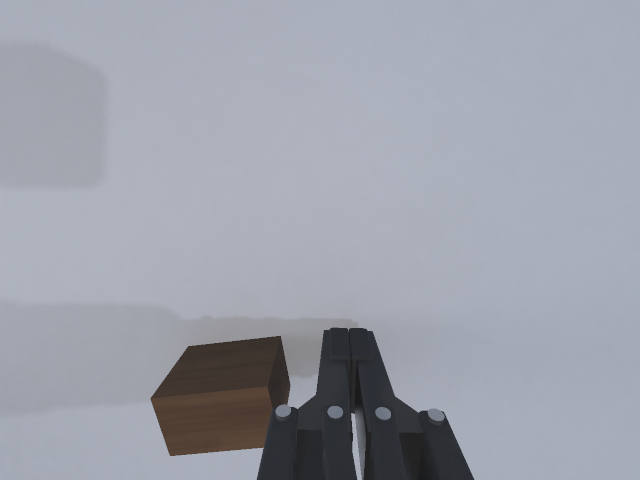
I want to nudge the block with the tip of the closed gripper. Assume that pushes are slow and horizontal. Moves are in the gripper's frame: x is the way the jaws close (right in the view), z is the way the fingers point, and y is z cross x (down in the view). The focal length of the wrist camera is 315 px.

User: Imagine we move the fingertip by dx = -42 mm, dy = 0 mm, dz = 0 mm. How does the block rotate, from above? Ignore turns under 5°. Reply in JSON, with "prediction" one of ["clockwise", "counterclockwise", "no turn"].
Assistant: {"prediction": "counterclockwise"}

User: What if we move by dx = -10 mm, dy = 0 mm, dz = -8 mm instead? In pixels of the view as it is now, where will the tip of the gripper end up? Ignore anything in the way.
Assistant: (324, 365)

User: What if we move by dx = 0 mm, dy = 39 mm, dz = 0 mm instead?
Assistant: (344, 424)
